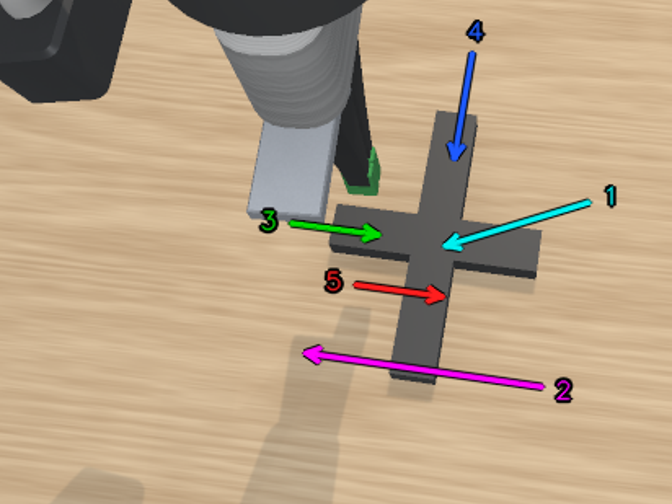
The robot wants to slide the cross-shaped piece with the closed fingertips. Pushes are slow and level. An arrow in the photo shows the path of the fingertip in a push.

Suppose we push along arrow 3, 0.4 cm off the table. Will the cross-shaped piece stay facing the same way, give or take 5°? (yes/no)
yes

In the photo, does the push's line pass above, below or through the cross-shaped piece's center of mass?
Through it

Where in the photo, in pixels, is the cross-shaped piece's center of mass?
(436, 241)

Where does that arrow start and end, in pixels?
From (291, 223) to (377, 234)
